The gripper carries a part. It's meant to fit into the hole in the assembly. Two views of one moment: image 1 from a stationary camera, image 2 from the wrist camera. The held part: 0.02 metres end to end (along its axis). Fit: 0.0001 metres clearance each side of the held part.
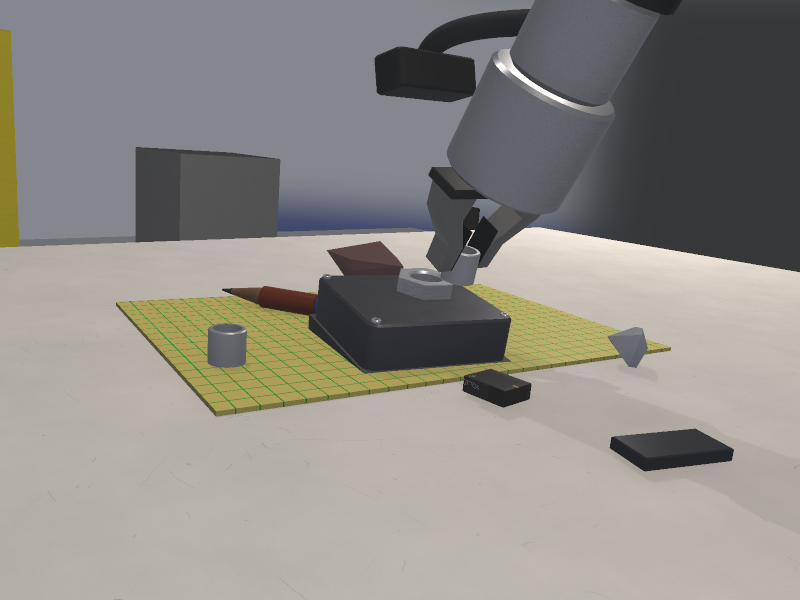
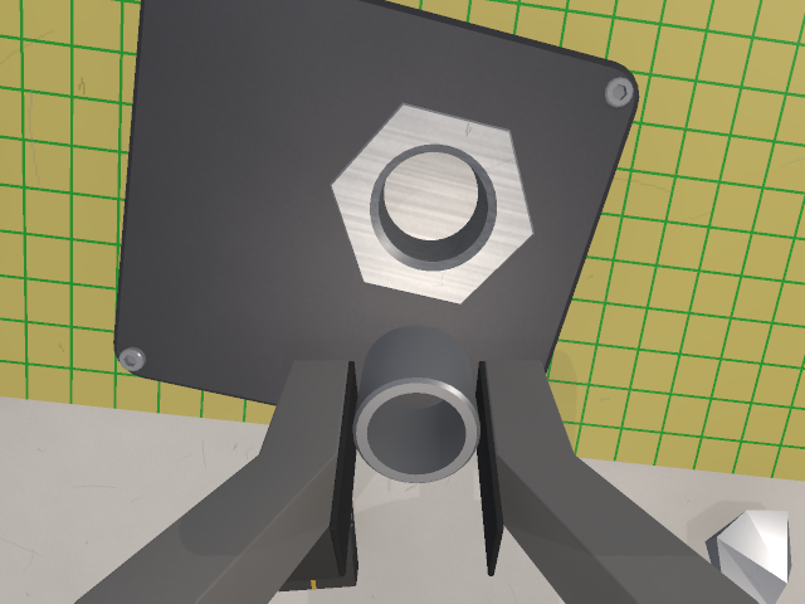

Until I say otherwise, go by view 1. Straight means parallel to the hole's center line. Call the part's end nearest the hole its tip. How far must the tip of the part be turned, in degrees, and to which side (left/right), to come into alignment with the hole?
3.3 degrees, right
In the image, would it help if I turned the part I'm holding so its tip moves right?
Yes
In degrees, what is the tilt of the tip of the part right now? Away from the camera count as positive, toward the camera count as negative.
+3.4°
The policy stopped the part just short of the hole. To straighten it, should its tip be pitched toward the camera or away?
Its tip should be pitched toward the camera.
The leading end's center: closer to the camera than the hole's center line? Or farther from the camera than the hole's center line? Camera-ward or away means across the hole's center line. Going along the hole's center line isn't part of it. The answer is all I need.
closer
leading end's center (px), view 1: (457, 279)
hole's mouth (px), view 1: (426, 276)
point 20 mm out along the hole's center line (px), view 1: (430, 246)
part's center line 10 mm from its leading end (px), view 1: (460, 264)
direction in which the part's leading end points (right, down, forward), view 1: [-0.18, 0.91, 0.38]
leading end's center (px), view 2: (416, 373)
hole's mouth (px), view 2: (433, 209)
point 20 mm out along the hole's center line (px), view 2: (436, 231)
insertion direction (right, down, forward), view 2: [0.00, -0.31, 0.95]
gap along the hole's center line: 8 mm
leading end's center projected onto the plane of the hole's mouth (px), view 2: (416, 356)
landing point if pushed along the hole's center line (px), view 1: (454, 291)
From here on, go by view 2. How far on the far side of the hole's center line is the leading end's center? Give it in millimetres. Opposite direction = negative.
31
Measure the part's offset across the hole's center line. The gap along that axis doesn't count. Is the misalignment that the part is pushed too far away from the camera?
Yes
